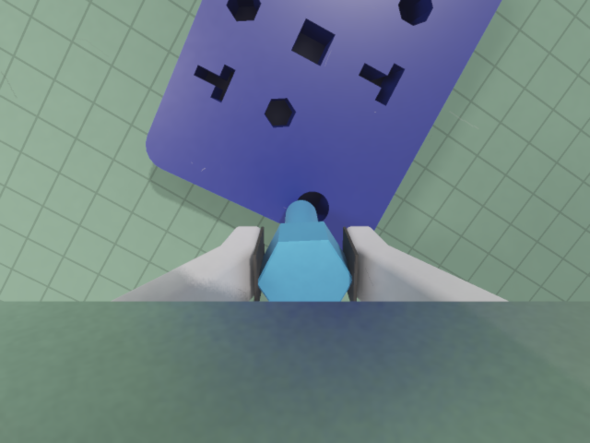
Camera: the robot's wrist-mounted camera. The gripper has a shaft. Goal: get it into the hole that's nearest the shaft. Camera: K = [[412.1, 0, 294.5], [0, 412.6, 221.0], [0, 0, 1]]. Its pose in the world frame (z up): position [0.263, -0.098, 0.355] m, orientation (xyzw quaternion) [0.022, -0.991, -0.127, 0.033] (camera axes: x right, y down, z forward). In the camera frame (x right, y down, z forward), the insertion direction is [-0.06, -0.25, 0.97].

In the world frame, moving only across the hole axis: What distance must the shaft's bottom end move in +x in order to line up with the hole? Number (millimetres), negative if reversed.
-5.3

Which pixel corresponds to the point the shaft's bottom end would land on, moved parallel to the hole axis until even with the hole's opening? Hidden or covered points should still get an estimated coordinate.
(300, 212)

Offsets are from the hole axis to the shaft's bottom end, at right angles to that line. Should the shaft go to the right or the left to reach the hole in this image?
The right

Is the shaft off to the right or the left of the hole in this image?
The left

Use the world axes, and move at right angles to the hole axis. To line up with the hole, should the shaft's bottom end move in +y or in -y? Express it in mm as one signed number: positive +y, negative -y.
-2.3

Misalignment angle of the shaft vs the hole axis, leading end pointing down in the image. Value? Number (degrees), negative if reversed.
-0.1

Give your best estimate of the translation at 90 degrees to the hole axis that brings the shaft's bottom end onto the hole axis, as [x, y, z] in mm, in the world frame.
[-5.3, -2.3, 0.0]

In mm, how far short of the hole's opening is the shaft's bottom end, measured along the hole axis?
Can't tell exactly when looking along the axis: about 0 to 6 mm. A side view would settle it.

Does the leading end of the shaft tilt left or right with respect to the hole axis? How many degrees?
3.4° right

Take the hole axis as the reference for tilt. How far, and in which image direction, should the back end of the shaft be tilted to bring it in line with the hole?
3.4° to the right

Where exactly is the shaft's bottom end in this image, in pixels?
(301, 214)

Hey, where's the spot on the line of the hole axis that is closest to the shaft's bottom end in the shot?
(312, 209)

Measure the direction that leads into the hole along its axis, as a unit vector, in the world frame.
[0.00, 0.00, -1.00]

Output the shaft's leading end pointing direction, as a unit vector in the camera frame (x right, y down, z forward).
[0.00, -0.26, 0.97]

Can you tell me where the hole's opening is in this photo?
(312, 208)

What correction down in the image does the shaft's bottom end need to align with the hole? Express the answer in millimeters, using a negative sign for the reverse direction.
-2.0

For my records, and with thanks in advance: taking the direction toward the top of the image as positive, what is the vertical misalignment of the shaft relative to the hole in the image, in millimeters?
-2.0 mm

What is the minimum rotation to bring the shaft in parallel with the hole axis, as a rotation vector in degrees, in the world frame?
[0, -3, 0]

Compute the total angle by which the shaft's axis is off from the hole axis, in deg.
3.4
